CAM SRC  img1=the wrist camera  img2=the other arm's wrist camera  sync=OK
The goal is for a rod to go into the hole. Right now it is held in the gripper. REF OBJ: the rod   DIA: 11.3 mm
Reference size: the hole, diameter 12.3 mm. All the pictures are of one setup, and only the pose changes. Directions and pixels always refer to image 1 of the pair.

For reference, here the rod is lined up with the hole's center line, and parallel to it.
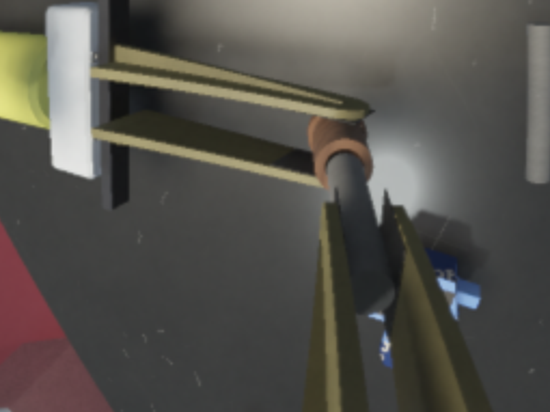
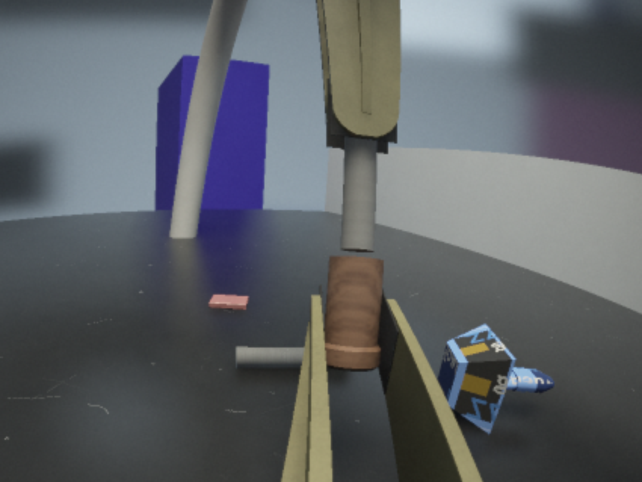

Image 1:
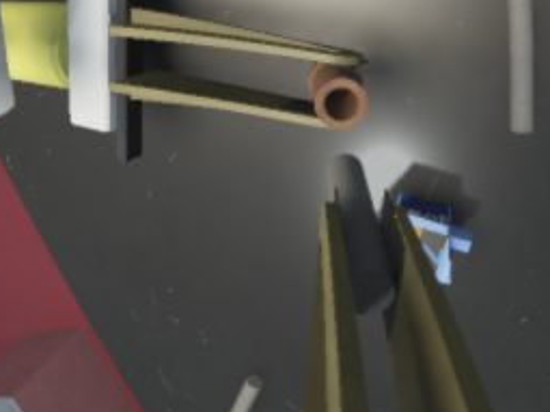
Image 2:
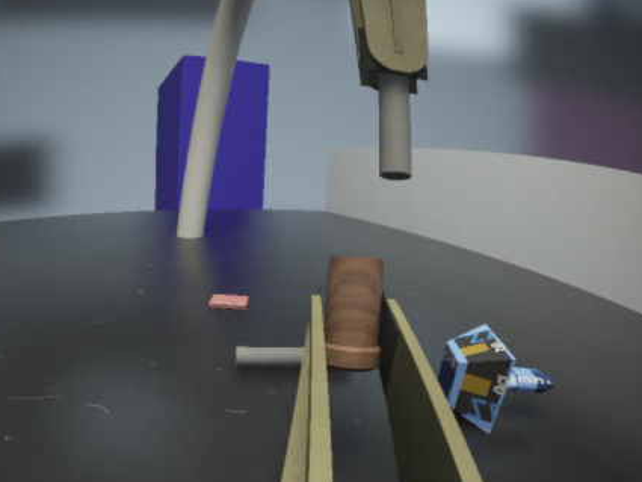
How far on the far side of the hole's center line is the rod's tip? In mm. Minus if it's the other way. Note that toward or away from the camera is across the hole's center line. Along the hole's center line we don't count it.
12
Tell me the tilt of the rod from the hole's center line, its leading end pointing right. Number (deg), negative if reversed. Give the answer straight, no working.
0
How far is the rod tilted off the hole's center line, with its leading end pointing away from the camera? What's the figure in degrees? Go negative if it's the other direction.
0
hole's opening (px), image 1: [341, 104]
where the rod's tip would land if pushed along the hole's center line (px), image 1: [338, 138]

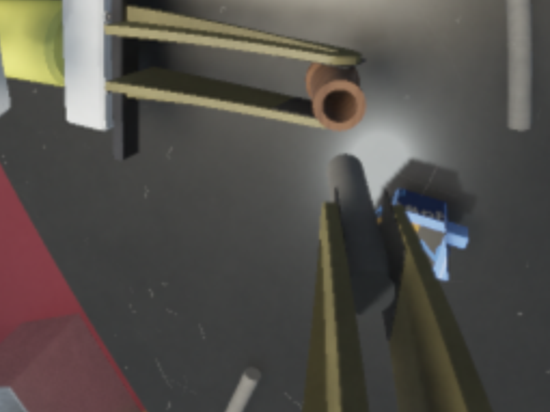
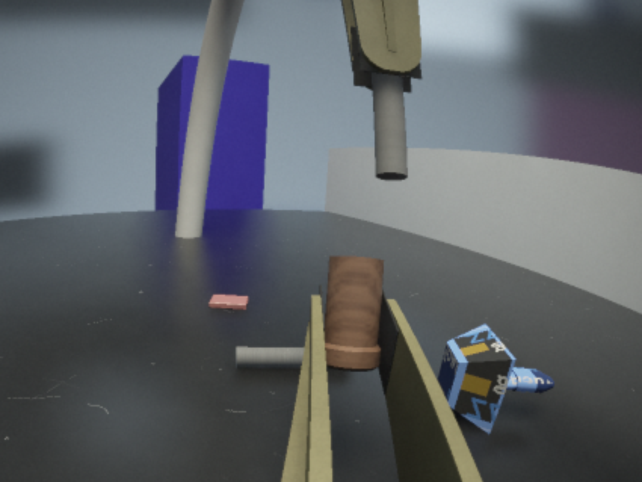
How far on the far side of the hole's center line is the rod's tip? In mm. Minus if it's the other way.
11
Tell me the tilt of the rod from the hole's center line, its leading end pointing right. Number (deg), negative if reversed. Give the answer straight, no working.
0
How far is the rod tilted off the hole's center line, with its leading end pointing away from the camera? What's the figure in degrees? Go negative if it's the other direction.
2
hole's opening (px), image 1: [339, 106]
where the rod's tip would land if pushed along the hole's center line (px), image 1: [337, 136]

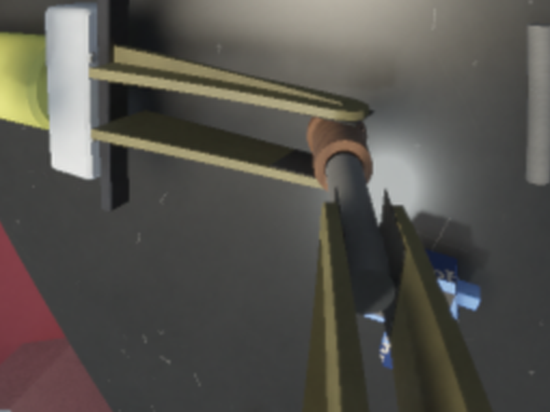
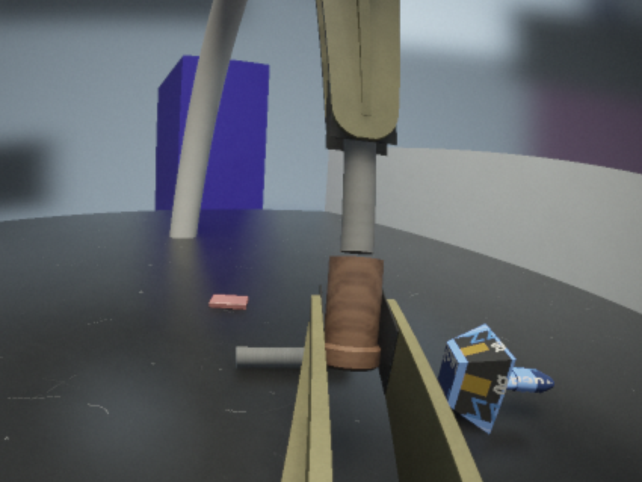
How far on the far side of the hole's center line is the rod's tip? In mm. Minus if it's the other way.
0
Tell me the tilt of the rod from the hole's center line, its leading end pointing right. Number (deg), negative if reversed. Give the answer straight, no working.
0
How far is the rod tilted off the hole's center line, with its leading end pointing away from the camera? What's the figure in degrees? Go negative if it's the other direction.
0
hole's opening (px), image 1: [344, 168]
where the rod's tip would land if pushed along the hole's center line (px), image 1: [343, 168]

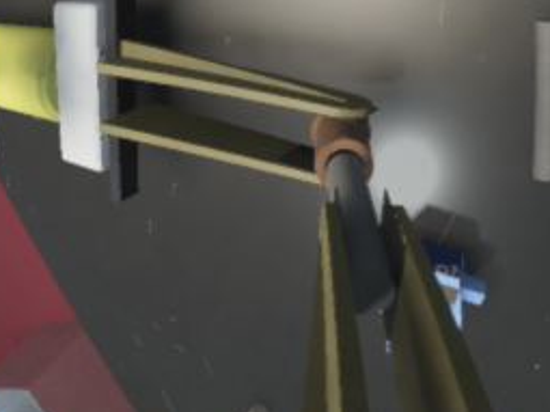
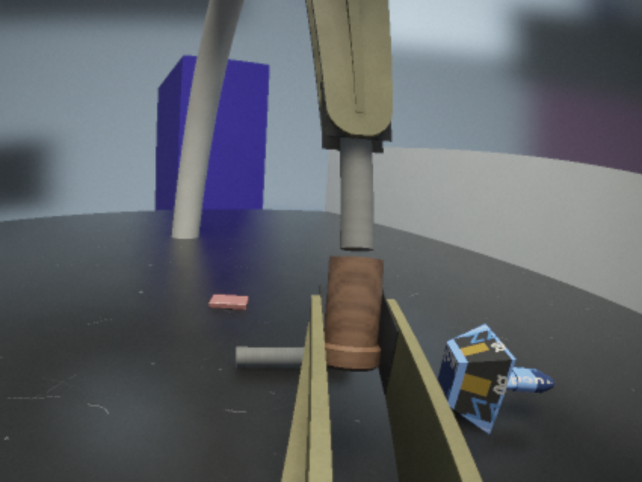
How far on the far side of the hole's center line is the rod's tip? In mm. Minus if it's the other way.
0
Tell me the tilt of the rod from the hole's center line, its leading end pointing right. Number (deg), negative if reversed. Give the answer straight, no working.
-2
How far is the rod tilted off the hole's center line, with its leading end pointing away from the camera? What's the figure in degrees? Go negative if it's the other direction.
2
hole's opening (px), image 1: [344, 167]
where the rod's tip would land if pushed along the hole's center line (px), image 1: [344, 166]
